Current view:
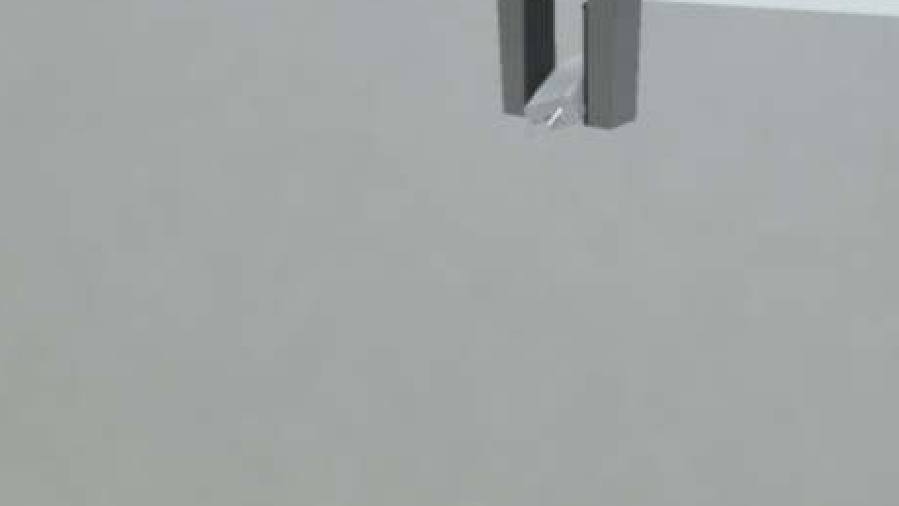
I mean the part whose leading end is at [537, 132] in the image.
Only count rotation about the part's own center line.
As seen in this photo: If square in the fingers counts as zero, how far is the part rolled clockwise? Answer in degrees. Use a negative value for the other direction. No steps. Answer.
-19

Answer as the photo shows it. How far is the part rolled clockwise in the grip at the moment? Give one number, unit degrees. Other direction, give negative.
-19

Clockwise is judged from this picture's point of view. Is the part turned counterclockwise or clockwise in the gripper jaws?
counterclockwise
